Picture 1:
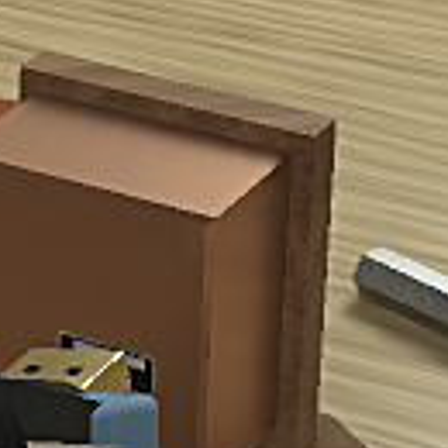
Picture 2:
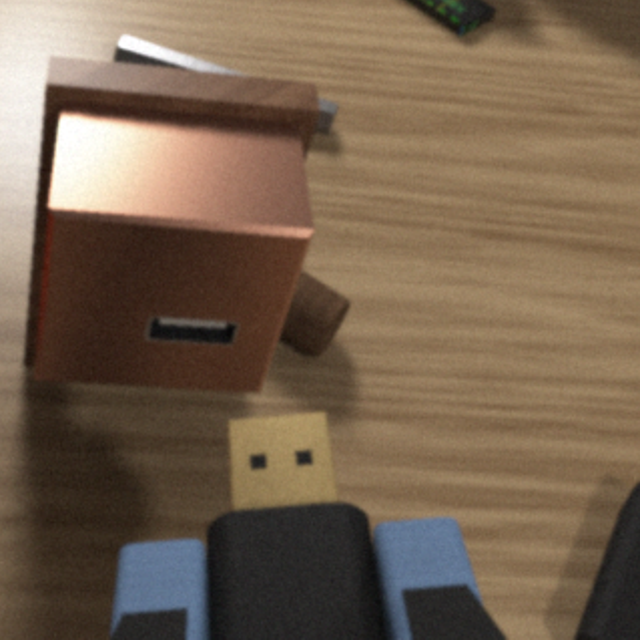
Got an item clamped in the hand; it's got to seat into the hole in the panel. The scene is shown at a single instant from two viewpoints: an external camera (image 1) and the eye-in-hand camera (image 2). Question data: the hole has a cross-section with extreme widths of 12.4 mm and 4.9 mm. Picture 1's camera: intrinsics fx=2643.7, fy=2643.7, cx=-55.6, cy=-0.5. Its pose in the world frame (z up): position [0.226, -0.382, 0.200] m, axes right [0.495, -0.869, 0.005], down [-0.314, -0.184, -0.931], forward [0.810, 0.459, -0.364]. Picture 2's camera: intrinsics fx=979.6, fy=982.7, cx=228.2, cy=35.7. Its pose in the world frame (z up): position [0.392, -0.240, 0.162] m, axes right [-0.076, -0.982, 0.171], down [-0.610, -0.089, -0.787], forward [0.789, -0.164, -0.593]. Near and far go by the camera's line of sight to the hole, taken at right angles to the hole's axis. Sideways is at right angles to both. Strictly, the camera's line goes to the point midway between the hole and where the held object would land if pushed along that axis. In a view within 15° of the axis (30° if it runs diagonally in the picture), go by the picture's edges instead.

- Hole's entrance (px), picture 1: (105, 364)
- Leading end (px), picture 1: (82, 367)
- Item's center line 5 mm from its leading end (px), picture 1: (59, 386)
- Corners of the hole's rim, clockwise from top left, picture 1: (60, 333), (152, 359), (151, 396), (59, 369)
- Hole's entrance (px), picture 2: (192, 331)
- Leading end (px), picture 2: (278, 424)
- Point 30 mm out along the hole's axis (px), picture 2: (196, 541)
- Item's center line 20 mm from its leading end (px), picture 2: (294, 600)
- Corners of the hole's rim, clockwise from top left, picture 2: (151, 317), (237, 323), (231, 344), (147, 338)
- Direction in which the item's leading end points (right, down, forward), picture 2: [-0.05, -0.61, 0.79]
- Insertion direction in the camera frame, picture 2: [-0.05, -0.61, 0.79]
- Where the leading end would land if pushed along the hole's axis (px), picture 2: (264, 280)
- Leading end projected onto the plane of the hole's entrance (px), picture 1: (171, 289)

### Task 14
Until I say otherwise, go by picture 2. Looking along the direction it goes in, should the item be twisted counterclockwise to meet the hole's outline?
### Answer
No.

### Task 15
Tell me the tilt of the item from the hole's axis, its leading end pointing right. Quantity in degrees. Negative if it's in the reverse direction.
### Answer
0.0

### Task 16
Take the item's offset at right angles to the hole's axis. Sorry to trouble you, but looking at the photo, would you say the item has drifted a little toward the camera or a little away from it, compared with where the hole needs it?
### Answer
toward

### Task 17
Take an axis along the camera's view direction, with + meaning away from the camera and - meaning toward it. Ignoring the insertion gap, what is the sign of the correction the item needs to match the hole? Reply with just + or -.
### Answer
+

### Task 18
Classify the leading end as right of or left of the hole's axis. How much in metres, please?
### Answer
Right, 0.0106 m

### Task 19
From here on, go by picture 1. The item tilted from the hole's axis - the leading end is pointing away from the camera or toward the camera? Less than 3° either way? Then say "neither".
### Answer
neither
